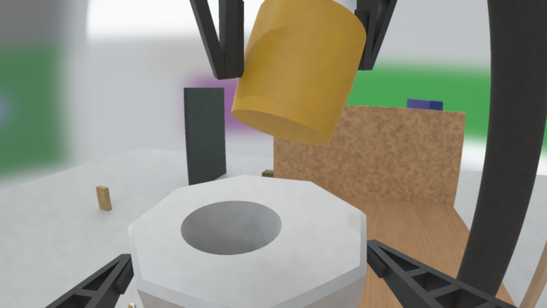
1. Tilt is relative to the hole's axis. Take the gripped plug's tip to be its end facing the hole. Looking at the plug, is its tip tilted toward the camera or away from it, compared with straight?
toward
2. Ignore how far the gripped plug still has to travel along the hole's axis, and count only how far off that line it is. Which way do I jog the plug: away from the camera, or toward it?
away
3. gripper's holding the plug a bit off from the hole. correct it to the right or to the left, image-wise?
to the left
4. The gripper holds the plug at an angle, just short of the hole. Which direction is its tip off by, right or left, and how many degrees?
Left, 19 degrees
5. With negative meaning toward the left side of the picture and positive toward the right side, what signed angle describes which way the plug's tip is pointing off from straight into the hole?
-19°
